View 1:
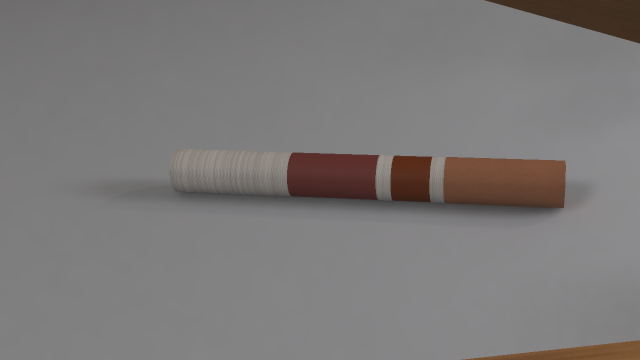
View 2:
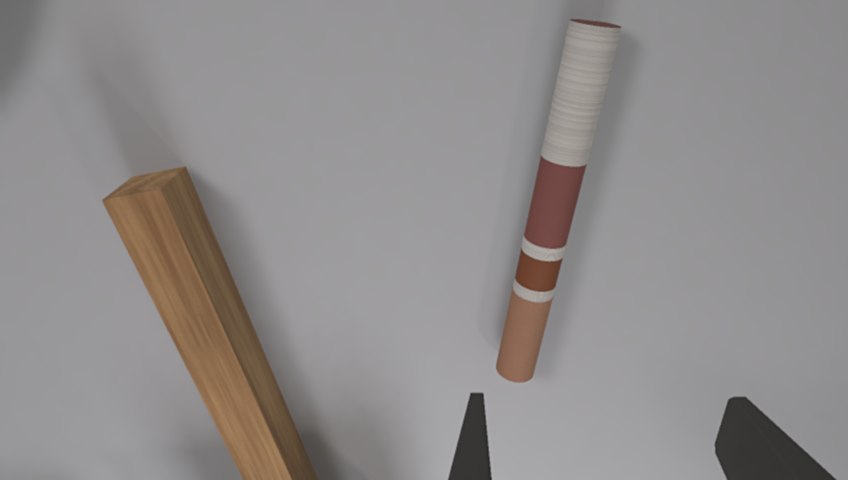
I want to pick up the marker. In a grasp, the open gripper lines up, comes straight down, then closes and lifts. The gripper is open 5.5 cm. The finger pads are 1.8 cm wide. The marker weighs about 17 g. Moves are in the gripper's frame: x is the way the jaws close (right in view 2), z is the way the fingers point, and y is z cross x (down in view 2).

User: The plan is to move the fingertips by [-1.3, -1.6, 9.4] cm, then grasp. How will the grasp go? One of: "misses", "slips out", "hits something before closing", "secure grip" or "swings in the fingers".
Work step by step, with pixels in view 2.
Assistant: Open fingertips: [435, 195] and [586, 196]
Their height above the table: 0.7 cm
Way in: clear.
The fingers overlap it by 0.9 cm from their tips.
Width at the pads: 1.6 cm
Once gripped, the pads press on it head-on.
Weight: about 17 g
Center of mass: [548, 223], 1.1 cm horizontally from the middle of where it's gripped
The pads can hold that.
Answer: secure grip

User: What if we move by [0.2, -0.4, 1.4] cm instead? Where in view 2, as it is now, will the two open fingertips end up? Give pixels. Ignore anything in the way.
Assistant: [489, 366] and [711, 369]

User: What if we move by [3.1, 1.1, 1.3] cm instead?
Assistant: [597, 415] and [812, 418]

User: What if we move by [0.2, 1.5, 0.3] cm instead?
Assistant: [488, 453] and [711, 457]

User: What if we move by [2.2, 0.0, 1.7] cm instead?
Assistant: [562, 370] and [779, 373]

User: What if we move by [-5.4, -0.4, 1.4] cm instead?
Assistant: [269, 362] and [484, 365]

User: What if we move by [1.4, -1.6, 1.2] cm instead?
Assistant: [540, 332] and [775, 335]
